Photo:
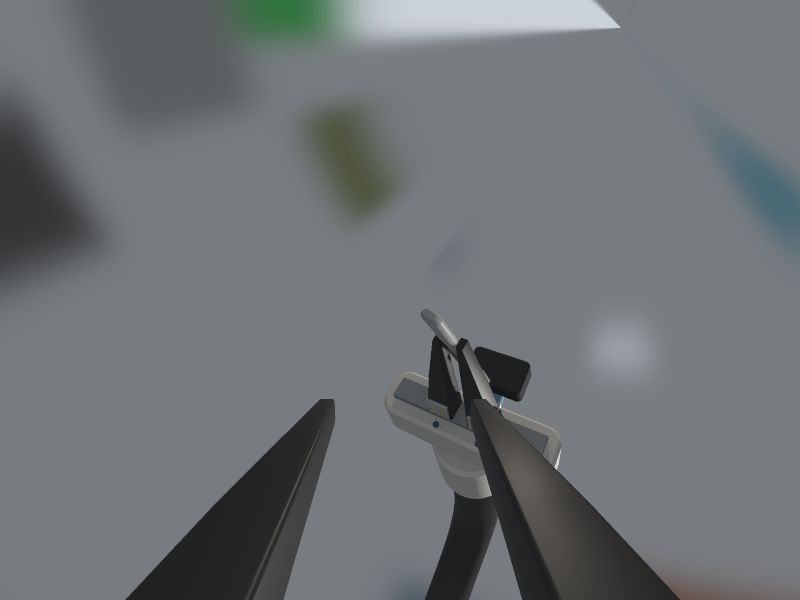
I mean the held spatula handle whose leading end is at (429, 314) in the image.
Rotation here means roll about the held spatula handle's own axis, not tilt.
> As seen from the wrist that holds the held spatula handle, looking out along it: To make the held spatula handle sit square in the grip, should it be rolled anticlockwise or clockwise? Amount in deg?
15.0° clockwise
